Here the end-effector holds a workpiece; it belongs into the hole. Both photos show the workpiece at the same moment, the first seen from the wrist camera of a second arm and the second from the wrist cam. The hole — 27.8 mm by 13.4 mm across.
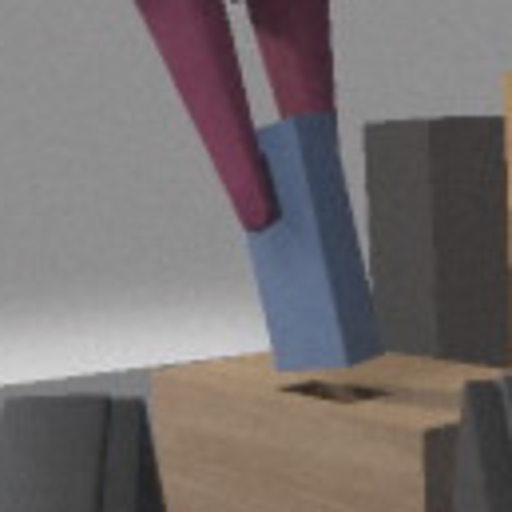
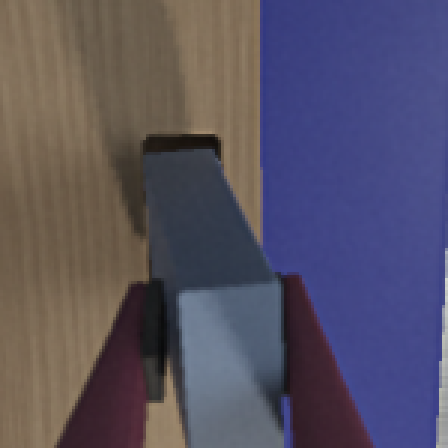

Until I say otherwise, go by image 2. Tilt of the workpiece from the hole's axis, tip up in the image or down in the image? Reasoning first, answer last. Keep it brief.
Tip at [182, 225]
50 mm back along its center line: [227, 364]
If it were straight, that would be at [186, 311]
The difference has a component of 56.5 px down in the image
At about 7.74 px/mm, that's 56.5 / 7.74 = 7.3 mm
Its rear end leans asin(7.3 / 50) = 8° that way, so its tip points up in the image
Answer: Up
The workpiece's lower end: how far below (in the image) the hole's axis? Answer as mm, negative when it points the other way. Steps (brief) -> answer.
Tip at [182, 225], hole at [183, 215]
Gap along the axis ≈ 6.1 mm
Pushed straight in, it lands at [182, 218]
Its miss has a component of 3.6 px down in the image
Scale that way ≈ 5.6 px/mm
Offset = 3.6 / 5.6 = 0.6 mm
Answer: 0.6
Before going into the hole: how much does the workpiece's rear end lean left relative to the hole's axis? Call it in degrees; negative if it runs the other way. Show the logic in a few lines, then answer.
Tip at [182, 225]
50 mm back along its center line: [227, 364]
If it were straight, that would be at [186, 311]
The difference has a component of 41.0 px right
At about 8.16 px/mm, that's 41.0 / 8.16 = 5.0 mm
Its rear end leans asin(5.0 / 50) = 6° that way, so its tip points left
Answer: -6
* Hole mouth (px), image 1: [331, 391]
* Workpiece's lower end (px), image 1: [329, 364]
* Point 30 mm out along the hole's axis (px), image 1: [324, 259]
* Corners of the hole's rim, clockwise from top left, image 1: [272, 388], [317, 379], [393, 393], [348, 404]
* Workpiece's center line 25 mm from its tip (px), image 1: [305, 256]
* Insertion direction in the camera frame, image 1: [0.05, 0.99, 0.16]
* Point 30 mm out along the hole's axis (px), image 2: [186, 255]
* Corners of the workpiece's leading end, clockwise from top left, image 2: [142, 154], [212, 148], [220, 291], [154, 298]
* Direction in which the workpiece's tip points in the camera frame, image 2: [-0.14, -0.44, 0.89]
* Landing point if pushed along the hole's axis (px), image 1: [331, 390]
